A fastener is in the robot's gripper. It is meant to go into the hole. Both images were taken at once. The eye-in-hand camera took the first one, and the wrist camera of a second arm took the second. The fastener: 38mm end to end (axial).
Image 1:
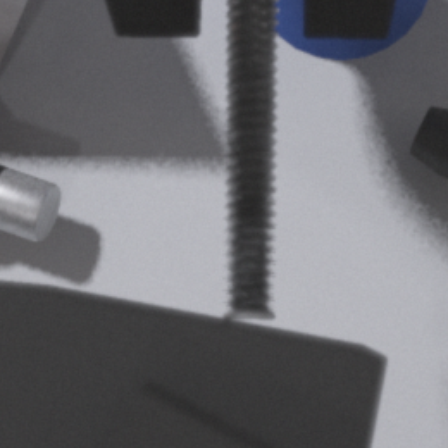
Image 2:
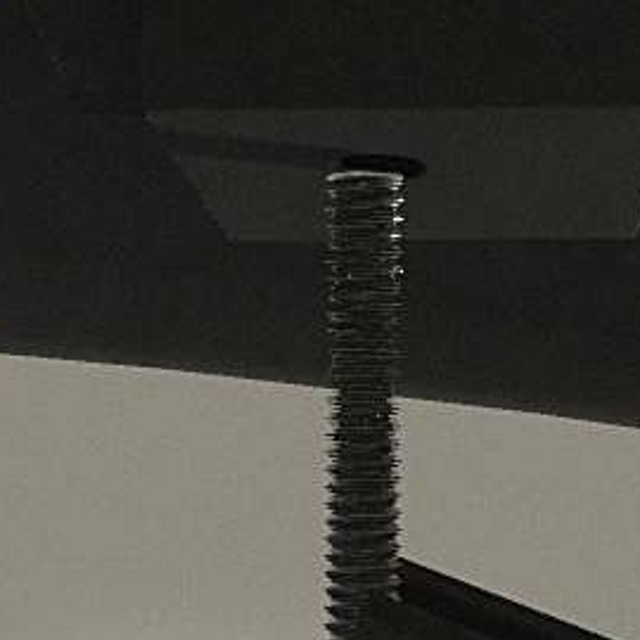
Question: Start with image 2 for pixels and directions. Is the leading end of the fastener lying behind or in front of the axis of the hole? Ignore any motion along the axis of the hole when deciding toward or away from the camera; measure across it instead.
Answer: in front
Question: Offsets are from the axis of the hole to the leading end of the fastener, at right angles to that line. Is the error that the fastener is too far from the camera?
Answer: No
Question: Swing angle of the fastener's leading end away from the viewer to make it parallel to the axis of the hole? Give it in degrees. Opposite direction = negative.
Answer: 10.3
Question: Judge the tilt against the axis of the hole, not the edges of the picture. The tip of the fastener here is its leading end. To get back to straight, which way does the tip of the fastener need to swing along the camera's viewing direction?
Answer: Away from the camera
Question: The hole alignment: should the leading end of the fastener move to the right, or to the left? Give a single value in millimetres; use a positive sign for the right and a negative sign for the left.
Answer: 0.8
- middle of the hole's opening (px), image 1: (237,322)
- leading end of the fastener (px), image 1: (249,318)
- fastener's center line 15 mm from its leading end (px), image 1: (250,155)
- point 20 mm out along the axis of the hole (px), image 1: (278,106)
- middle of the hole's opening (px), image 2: (377,168)
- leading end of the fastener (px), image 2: (364,172)
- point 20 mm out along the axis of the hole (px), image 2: (377,482)
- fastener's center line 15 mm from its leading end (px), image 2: (363,410)
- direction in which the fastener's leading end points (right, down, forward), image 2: [0.01, -1.00, -0.04]
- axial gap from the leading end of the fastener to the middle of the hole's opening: 0.5 mm
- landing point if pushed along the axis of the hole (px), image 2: (364,164)
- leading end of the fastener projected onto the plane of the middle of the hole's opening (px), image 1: (248,324)
